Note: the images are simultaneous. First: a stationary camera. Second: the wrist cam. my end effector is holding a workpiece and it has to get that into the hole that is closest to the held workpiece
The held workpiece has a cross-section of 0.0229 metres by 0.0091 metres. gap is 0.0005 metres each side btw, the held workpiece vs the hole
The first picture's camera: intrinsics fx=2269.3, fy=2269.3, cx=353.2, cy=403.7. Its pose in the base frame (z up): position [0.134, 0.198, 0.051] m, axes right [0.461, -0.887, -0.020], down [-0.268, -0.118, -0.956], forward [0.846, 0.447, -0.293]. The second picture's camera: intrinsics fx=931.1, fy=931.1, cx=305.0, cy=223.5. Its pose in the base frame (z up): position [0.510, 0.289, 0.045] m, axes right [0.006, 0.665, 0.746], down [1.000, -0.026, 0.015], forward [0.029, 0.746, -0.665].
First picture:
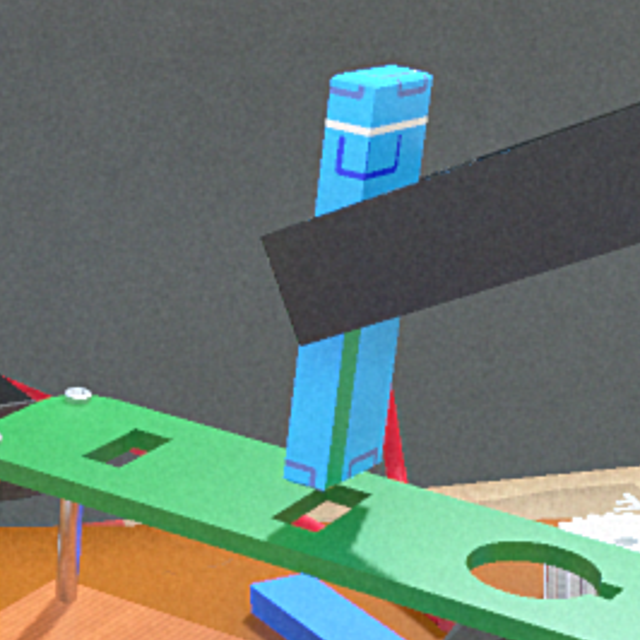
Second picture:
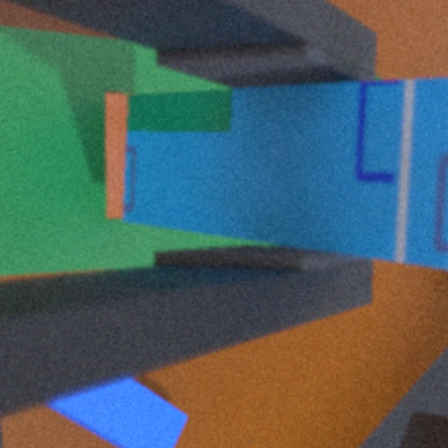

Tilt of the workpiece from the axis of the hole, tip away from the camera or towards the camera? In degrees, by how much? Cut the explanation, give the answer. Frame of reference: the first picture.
Towards, 3°

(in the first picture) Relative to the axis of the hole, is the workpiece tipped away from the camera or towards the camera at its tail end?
Away

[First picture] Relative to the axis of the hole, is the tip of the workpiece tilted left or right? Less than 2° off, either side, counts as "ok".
ok

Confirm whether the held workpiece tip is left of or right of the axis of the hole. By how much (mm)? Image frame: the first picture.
Right, 1.3 mm

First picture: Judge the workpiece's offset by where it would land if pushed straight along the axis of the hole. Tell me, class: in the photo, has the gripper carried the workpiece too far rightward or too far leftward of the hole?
It has carried it too far rightward.
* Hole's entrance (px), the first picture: x=322, y=506
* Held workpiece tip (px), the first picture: x=332, y=473
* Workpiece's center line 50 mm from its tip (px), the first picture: x=364, y=224
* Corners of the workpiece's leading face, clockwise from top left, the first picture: x=288, y=481, x=341, y=455, x=375, y=465, x=322, y=491
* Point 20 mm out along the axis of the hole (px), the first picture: x=332, y=411
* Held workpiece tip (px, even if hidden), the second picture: x=144, y=159
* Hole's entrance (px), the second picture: x=130, y=155
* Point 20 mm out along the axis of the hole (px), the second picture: x=188, y=151
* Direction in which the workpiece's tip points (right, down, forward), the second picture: [-0.65, -0.08, 0.75]
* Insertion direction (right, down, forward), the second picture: [-0.65, -0.02, 0.76]
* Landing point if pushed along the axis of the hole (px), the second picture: x=125, y=160
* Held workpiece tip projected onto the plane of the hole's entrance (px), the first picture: x=329, y=505

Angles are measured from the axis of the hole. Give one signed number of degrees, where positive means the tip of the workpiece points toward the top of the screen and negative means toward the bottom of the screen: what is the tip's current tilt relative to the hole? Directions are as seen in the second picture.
3

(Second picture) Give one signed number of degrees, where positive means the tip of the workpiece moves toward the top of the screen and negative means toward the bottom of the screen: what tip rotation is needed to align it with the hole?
-3
